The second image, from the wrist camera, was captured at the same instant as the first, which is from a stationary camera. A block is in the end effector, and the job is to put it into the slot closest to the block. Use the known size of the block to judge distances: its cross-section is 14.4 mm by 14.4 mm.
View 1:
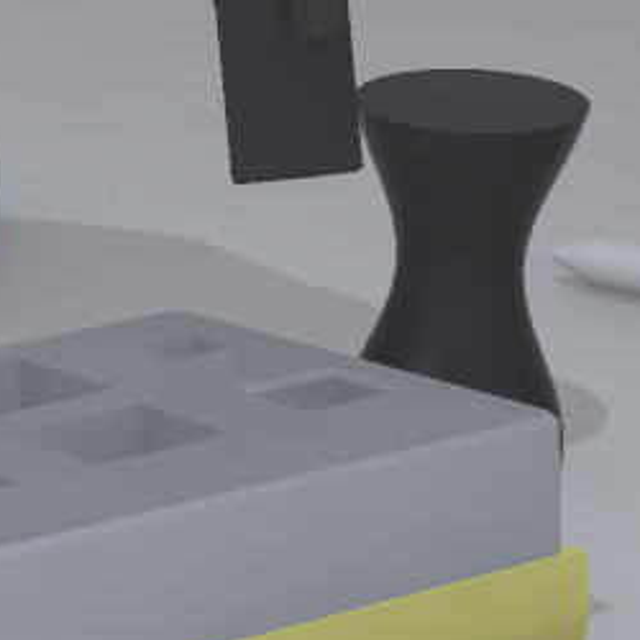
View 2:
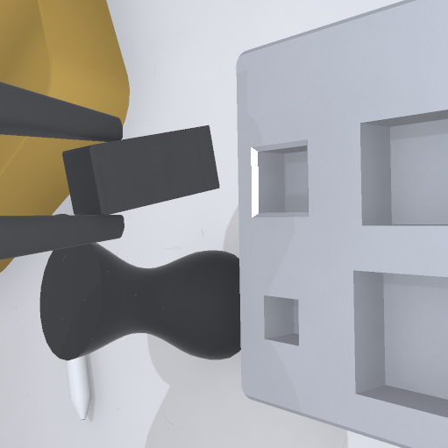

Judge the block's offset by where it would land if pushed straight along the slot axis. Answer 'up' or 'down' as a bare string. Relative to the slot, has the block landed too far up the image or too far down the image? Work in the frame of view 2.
up

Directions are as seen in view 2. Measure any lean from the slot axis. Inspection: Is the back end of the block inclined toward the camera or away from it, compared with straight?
The back end is inclined 3° away from the camera.

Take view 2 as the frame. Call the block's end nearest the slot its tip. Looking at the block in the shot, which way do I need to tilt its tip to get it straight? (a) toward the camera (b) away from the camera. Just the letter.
b

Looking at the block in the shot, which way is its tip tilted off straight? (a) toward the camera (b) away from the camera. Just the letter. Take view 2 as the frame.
a

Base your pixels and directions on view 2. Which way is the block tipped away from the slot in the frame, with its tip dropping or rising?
rising

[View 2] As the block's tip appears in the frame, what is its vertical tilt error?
Tip tilted up

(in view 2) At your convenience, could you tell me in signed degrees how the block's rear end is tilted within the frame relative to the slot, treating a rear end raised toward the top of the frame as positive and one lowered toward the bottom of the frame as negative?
-12°

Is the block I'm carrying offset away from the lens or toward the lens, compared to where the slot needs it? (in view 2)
It's offset toward the lens.

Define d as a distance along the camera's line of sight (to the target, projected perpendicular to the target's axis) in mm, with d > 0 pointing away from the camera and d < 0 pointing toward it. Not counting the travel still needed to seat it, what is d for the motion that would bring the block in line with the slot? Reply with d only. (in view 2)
6

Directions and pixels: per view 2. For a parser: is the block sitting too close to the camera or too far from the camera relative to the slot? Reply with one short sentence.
It is too close to the camera.
